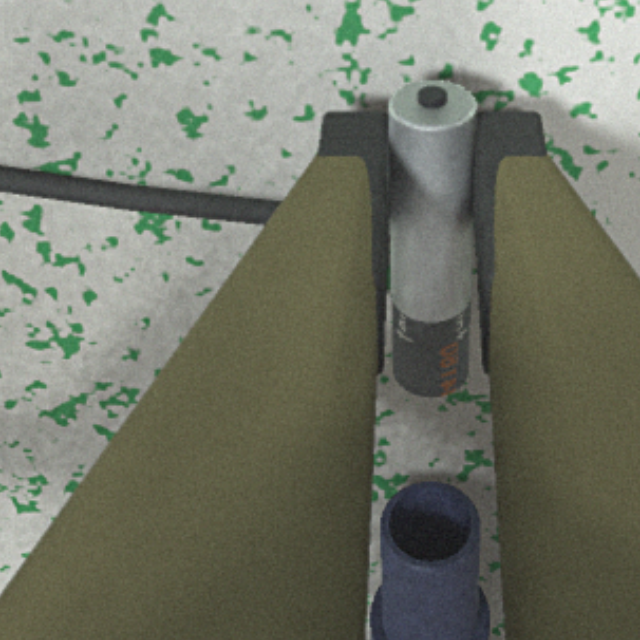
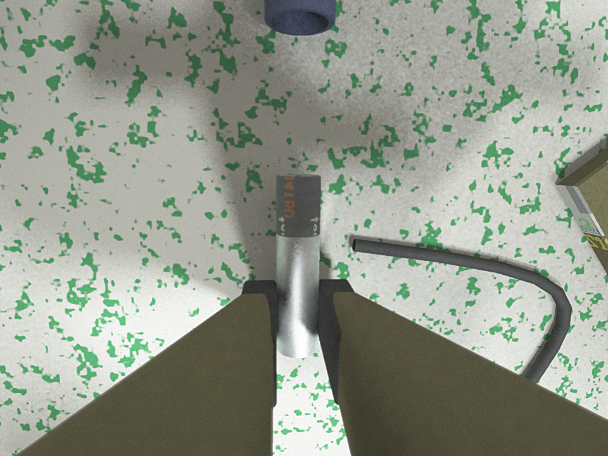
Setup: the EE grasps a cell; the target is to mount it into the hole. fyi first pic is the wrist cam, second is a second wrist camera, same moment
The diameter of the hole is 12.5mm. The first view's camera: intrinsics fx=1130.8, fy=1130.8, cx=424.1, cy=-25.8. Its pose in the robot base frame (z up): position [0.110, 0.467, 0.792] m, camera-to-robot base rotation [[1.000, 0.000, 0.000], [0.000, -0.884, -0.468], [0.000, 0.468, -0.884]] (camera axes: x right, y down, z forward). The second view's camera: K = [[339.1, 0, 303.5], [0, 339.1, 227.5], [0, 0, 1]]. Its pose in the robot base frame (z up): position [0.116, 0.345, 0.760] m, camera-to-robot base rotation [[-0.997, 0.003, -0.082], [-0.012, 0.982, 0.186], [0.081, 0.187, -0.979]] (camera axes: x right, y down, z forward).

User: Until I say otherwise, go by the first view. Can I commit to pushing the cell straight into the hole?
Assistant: Yes. It's lined up and straight, so push it straight in.
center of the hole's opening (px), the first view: [430, 523]
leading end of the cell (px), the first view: [430, 369]
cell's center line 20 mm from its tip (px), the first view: [431, 257]
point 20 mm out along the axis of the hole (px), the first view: [430, 430]
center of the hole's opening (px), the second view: [299, 23]
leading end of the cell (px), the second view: [298, 174]
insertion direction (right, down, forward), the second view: [0.01, -0.98, -0.19]
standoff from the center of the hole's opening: 32.2 mm
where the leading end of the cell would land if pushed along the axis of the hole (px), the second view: [300, 23]
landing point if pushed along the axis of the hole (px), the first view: [430, 523]
